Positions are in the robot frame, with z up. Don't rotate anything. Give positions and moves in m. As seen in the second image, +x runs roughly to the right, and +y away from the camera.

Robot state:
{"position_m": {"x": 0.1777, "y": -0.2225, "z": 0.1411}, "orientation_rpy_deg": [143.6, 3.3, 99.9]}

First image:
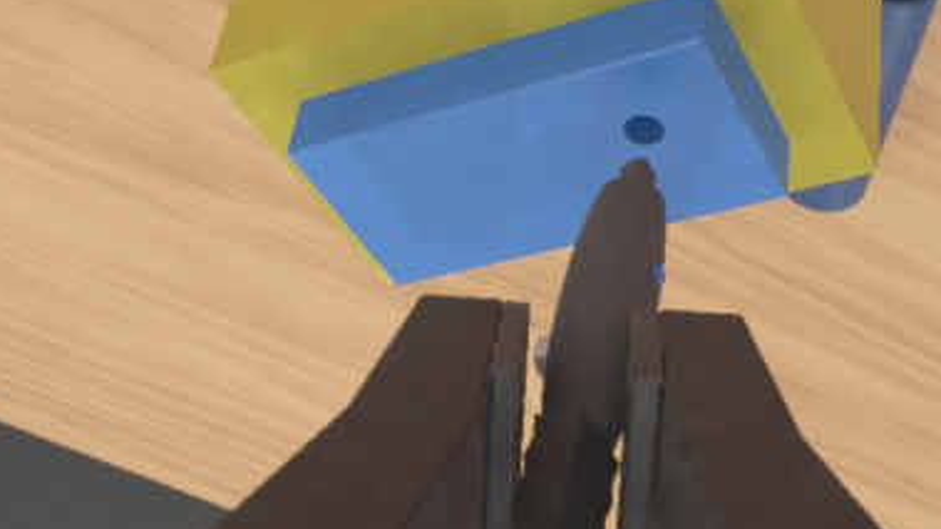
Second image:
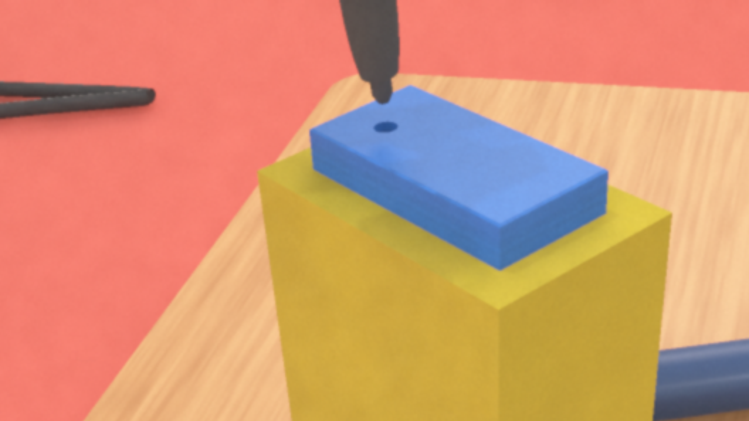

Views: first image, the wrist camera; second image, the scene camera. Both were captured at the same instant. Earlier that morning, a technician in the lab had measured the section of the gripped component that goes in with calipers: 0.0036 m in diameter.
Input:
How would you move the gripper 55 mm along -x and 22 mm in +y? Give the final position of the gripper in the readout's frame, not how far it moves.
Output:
{"x": 0.1227, "y": -0.2005, "z": 0.1411}
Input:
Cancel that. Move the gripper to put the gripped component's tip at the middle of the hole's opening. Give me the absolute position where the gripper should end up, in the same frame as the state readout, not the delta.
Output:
{"x": 0.1778, "y": -0.2225, "z": 0.1364}
